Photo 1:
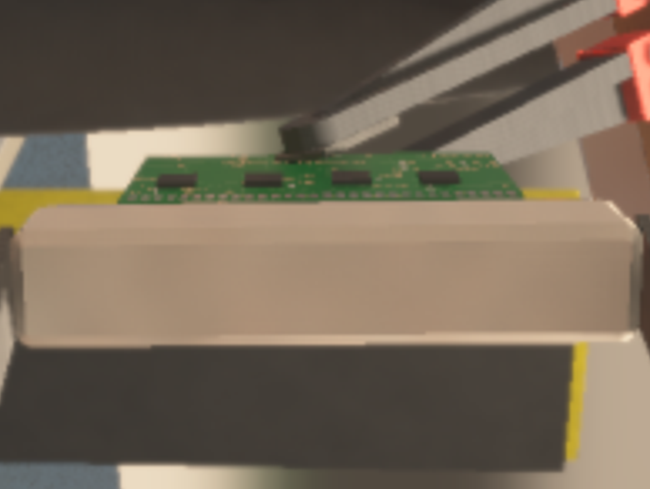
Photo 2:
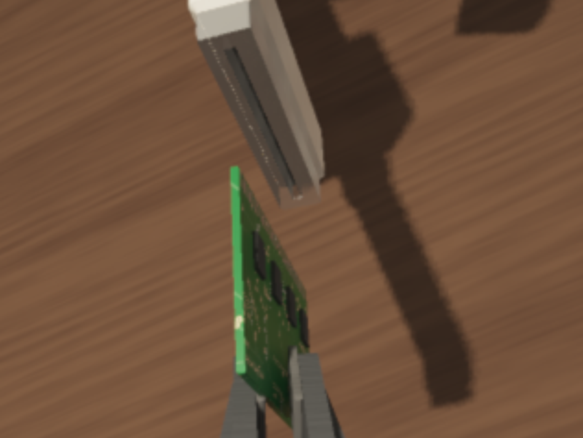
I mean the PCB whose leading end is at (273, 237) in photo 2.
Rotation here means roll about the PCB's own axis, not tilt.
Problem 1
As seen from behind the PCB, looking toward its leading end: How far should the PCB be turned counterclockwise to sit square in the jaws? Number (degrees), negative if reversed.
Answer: -15

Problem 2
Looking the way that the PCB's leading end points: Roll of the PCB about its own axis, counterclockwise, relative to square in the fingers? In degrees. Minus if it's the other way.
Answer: 15
